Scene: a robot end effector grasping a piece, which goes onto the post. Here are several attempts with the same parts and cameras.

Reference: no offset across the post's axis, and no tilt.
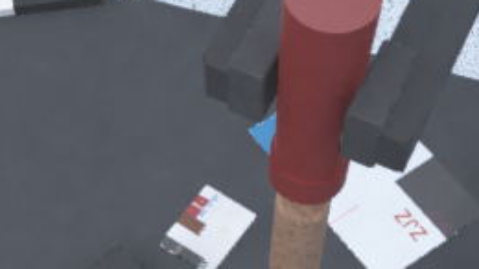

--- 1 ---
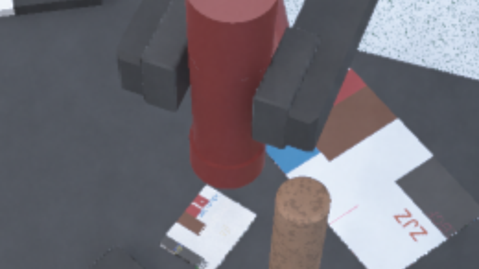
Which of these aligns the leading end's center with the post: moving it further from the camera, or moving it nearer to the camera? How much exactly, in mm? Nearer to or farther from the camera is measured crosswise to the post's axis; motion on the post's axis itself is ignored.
8.1 mm nearer

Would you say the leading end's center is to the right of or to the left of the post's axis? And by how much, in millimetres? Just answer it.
19.0 mm left
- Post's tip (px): (303, 197)
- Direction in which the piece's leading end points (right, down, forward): [-0.03, 0.44, 0.90]

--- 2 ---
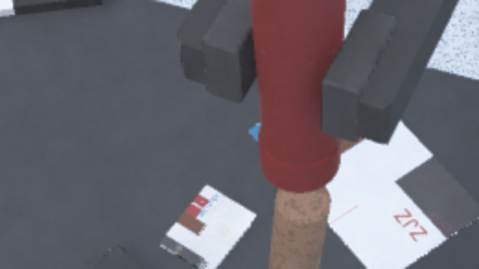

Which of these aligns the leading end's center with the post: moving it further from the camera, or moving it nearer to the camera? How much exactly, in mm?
1.5 mm further

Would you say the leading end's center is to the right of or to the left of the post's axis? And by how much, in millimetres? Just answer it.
2.0 mm left
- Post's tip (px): (303, 197)
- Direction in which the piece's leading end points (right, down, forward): [0.05, 0.50, 0.87]

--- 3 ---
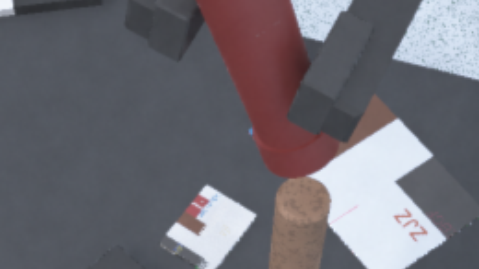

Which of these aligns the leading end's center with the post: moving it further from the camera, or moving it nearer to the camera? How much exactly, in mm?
4.4 mm nearer

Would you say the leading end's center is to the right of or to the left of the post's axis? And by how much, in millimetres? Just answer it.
2.2 mm left
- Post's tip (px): (303, 197)
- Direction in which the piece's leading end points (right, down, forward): [0.28, 0.57, 0.77]

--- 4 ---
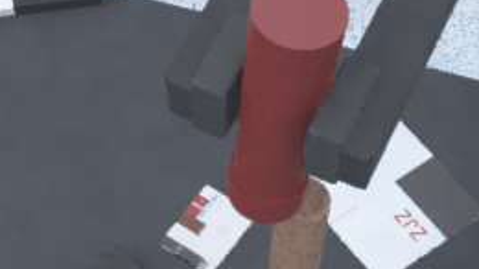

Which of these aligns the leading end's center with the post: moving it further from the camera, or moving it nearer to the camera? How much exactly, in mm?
4.4 mm further

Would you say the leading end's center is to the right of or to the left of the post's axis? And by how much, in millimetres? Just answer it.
9.1 mm left
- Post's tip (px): (303, 197)
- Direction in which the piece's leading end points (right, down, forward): [-0.09, 0.46, 0.88]

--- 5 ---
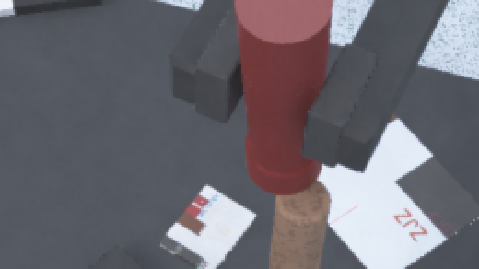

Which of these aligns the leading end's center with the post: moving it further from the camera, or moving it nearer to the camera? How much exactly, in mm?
5.3 mm nearer

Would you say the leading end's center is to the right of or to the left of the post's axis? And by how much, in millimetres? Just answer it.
5.6 mm left
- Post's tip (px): (303, 197)
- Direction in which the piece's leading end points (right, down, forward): [0.03, 0.38, 0.92]

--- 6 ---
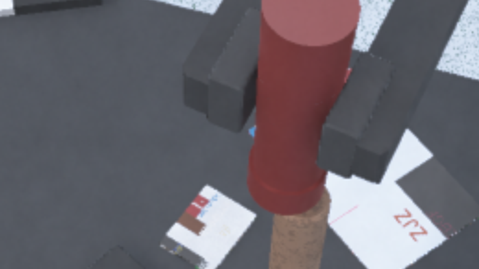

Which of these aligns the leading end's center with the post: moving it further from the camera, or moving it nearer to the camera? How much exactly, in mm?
1.3 mm further

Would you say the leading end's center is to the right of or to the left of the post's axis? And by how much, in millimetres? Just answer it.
4.6 mm left
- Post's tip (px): (303, 197)
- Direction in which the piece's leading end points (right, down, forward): [-0.04, 0.45, 0.89]

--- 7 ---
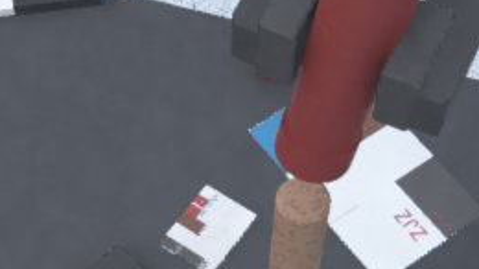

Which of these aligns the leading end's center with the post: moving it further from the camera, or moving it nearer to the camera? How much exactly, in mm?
1.7 mm nearer

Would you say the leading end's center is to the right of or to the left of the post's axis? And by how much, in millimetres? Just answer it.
0.6 mm right
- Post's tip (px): (303, 197)
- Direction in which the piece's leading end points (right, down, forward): [-0.17, 0.51, 0.84]
